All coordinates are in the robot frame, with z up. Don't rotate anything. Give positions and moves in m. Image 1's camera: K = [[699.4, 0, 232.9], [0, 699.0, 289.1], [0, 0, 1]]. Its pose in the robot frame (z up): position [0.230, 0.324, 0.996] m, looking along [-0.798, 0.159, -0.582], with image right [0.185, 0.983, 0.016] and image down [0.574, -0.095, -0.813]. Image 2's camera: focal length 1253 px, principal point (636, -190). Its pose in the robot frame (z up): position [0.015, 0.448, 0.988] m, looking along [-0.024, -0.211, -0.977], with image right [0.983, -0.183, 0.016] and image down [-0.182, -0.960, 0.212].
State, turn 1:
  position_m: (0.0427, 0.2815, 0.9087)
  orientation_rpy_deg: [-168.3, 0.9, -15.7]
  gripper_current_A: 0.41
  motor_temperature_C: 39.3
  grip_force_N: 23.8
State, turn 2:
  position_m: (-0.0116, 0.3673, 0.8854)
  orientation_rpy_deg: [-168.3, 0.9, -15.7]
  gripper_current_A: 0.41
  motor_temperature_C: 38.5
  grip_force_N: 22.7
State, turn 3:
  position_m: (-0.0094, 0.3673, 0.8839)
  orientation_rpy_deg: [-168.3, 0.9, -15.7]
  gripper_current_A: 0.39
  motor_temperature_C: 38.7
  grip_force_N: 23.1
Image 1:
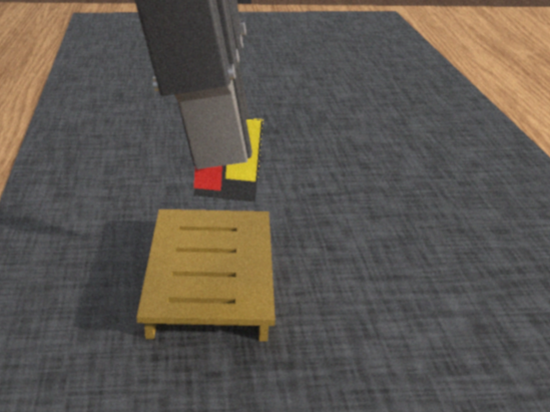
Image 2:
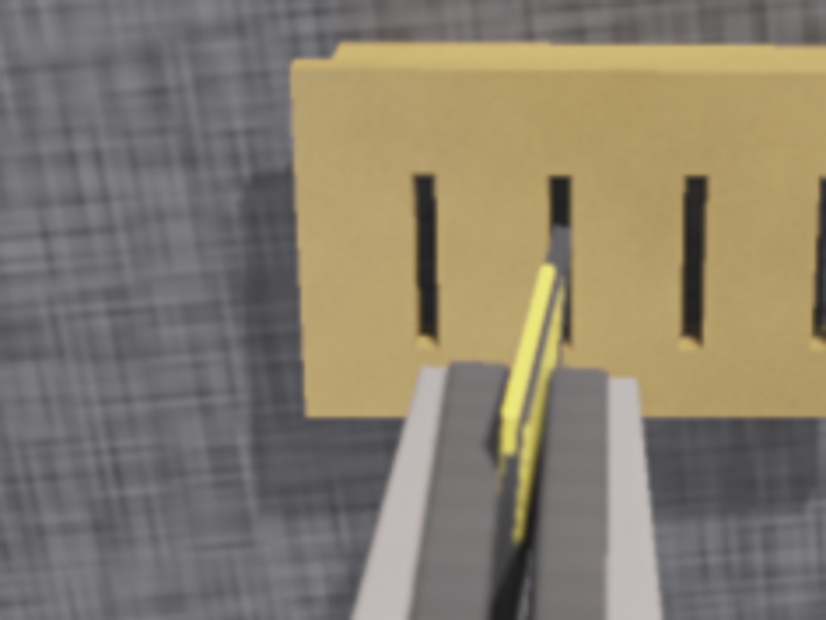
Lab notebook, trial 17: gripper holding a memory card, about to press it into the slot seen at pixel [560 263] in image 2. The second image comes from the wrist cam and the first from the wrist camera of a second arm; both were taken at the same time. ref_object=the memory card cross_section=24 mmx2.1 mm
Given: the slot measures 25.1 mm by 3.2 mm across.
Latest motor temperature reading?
38.7 C

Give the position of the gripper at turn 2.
(-0.0116, 0.3673, 0.8854)

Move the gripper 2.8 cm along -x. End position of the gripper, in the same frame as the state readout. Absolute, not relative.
(-0.0374, 0.3673, 0.8839)

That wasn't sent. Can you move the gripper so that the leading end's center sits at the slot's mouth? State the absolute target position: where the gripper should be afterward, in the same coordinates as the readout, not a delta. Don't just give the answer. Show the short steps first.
Now at (-0.0094, 0.3673, 0.8839)
Move by (-0.0020, -0.0072, -0.0245)
x: -0.0094 - 0.0020 = -0.0114
y: 0.3673 - 0.0072 = 0.3601
z: 0.8839 - 0.0245 = 0.8594
Final answer: (-0.0114, 0.3601, 0.8594)
